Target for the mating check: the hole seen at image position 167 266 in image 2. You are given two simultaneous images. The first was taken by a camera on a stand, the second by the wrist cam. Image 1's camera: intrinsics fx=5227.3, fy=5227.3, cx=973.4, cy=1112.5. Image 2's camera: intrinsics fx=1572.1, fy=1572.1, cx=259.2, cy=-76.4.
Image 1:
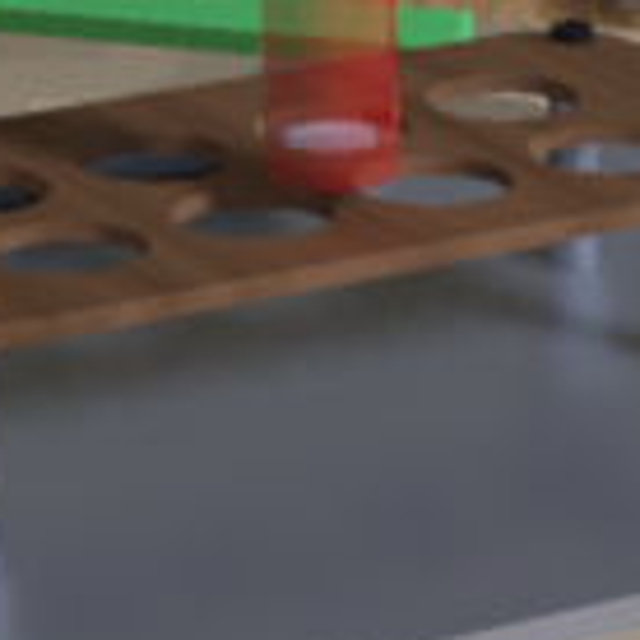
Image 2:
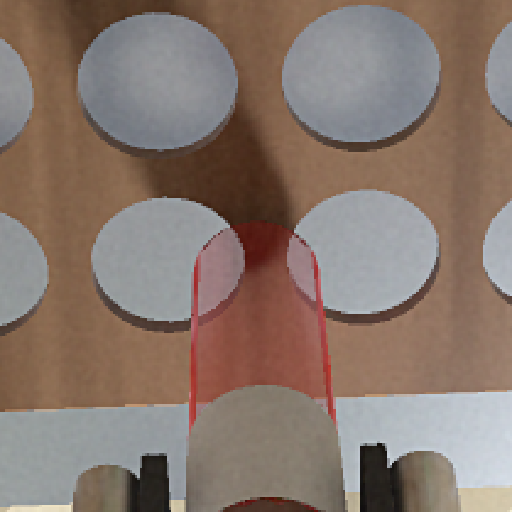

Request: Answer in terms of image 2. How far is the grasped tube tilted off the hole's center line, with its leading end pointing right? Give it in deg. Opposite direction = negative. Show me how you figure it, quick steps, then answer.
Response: Leading end at (255, 272)
30 mm back along its center line: (264, 482)
If it were straight, that would be at (264, 482)
The difference has a component of 0.0 px left
At about 13.04 px/mm, that's 0.0 / 13.04 = 0.0 mm
Its rear end leans asin(0.0 / 30) = 0° that way
=> 0
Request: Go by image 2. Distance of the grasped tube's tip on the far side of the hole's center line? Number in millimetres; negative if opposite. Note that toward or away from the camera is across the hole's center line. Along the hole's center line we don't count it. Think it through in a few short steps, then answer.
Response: Image 2: leading end at (255, 272), hole at (167, 266)
Image 1: leading end at (333, 174), hole at (253, 213)
Let g be the gap along the axis, d the offset away from image 2's camera, and s the offset to the right in image 2
s ≈ 8.4 mm
In image 2 it looks 0.2 mm out along the axis: 0.52 g + 0.85 d - 0.04 s = 0.2
In image 1 it looks 3.4 mm out along the axis: 0.95 g - 0.28 d + 0.13 s = 3.4
Solving: g = 2.2 mm, d = -0.7 mm
=> -0.7
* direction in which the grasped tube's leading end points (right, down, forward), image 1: [-0.03, 0.88, 0.47]
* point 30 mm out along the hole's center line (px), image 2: (155, 471)
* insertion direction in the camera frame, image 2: [-0.02, -0.33, 0.94]
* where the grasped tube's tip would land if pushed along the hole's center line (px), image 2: (255, 260)
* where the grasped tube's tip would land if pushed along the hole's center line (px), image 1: (334, 197)
